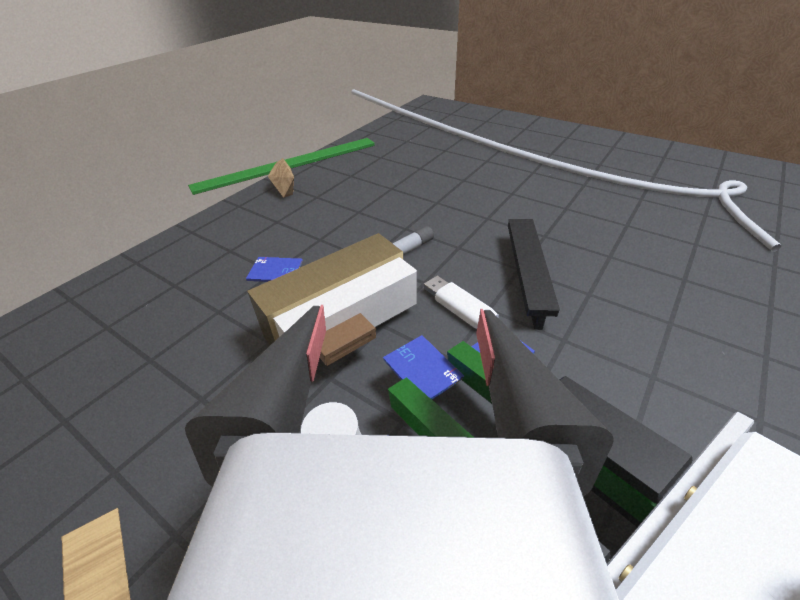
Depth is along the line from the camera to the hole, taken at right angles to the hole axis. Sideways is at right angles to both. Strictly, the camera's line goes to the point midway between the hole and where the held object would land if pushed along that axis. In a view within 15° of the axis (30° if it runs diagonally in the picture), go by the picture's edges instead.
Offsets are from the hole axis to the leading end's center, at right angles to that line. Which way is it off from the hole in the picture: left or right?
Right
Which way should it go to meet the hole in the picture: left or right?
Left
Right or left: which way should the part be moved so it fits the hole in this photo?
left
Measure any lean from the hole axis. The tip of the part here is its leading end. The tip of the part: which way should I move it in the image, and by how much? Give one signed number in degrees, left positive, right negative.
2°
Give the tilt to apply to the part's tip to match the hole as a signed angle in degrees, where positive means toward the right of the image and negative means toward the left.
-2°
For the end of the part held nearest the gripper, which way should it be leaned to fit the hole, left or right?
right
